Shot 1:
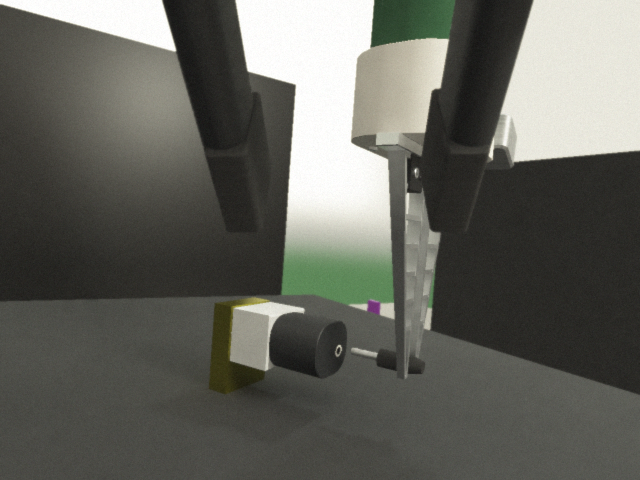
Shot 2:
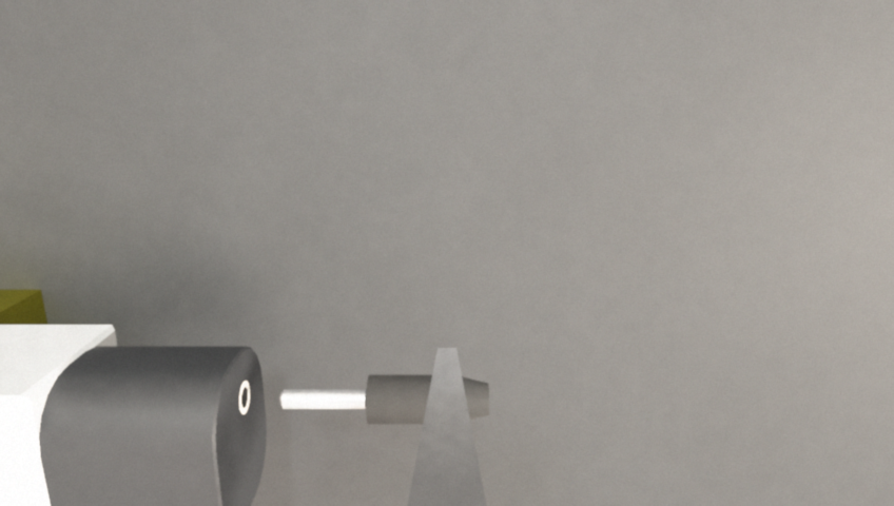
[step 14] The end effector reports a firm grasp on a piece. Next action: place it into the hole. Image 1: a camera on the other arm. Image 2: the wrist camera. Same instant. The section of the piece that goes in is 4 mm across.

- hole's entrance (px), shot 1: (338, 350)
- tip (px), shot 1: (351, 350)
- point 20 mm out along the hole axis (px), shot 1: (369, 358)
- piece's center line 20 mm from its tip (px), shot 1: (383, 358)
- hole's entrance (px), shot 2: (244, 397)
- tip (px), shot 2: (281, 399)
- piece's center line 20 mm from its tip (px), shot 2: (378, 399)
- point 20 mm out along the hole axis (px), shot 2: (340, 397)
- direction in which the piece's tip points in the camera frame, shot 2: [-1.00, 0.00, 0.00]
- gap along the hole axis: 8.1 mm
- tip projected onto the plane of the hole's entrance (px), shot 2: (242, 399)
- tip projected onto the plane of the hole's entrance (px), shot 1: (339, 348)

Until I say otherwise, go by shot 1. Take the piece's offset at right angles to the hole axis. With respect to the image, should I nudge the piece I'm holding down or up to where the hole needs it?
down

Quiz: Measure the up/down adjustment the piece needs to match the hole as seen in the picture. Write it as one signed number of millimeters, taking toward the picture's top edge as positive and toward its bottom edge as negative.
-1.6 mm

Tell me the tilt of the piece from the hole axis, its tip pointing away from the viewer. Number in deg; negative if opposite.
0
